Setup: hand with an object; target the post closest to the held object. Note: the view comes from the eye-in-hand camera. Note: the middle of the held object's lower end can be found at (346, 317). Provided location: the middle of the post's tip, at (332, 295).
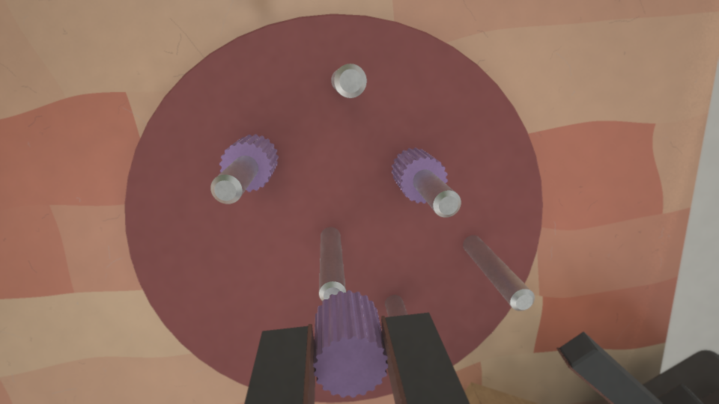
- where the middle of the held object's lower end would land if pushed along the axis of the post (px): (344, 294)
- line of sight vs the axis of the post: 32°
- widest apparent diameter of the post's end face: 19 px
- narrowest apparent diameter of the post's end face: 16 px
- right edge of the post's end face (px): (342, 294)
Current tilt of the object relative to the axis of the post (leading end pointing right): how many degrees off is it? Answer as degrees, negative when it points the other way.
0
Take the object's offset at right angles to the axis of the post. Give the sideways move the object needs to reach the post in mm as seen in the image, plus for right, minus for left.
-3.5 mm
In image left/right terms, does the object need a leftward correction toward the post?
Yes
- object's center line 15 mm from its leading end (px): (350, 356)
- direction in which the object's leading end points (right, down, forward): [-0.09, -0.32, 0.94]
